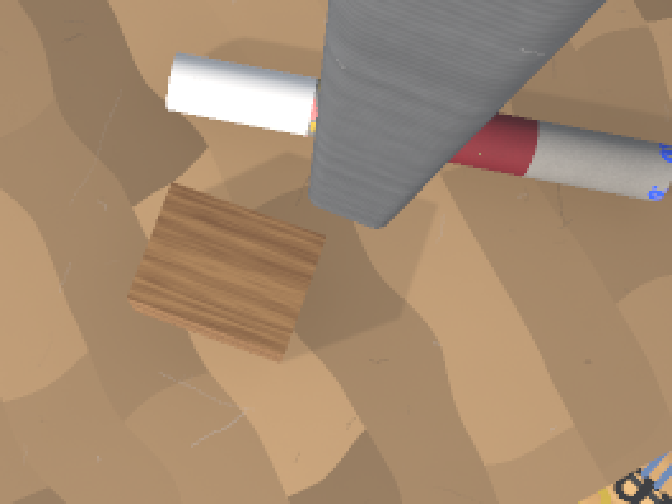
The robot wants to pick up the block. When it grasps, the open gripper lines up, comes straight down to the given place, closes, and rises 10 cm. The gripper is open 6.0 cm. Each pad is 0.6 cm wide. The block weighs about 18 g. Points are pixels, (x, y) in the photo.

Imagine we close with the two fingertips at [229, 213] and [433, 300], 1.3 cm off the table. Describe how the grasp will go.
A finger hits the block on the way in.
